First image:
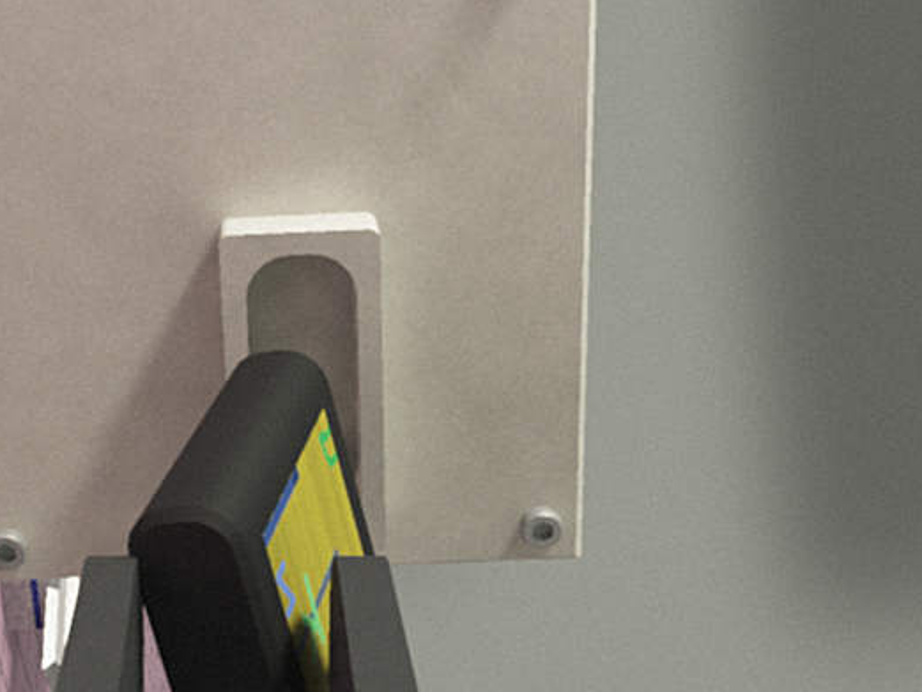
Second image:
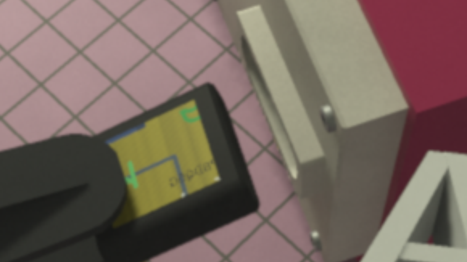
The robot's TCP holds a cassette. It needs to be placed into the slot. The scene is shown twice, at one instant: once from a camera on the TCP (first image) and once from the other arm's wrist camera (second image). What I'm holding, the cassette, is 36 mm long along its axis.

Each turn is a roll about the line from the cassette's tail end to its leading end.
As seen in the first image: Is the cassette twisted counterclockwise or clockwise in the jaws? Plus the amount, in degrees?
16° counterclockwise

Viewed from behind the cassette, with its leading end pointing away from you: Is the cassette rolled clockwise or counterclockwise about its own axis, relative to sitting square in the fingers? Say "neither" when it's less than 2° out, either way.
Counterclockwise

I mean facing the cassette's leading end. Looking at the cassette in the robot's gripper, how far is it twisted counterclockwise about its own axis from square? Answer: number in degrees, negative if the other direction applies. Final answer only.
-16

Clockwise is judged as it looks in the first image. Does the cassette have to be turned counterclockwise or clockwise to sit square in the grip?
Clockwise
